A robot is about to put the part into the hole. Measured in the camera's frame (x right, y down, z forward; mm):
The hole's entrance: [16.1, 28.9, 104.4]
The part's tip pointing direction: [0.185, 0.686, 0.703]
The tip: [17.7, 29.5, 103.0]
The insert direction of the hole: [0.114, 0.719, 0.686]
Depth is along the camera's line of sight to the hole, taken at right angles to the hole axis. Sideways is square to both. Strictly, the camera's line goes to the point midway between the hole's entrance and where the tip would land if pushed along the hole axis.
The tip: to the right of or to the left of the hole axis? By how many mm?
1.7 mm right

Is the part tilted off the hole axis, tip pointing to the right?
Yes

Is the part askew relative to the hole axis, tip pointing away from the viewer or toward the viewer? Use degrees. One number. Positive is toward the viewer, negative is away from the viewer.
-2.5

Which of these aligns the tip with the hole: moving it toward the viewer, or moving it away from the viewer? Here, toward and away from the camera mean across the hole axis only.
Away
